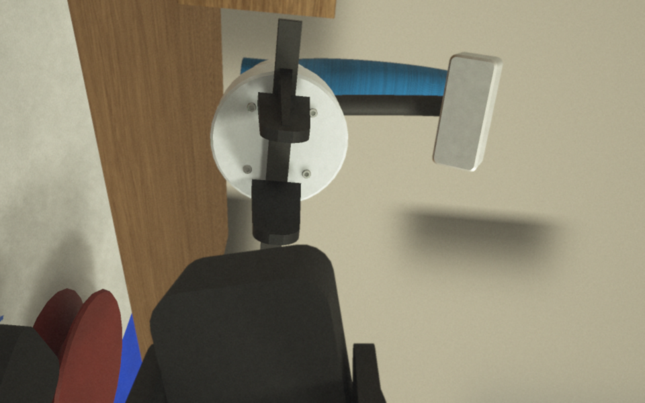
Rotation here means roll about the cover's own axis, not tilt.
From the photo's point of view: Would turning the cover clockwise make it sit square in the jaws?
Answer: yes

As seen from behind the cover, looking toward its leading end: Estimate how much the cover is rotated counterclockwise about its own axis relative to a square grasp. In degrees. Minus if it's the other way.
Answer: +9

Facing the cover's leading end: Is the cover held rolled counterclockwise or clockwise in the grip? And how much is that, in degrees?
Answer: 9 degrees clockwise

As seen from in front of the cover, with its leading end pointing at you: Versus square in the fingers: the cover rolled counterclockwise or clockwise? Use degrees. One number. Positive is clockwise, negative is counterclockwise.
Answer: +9
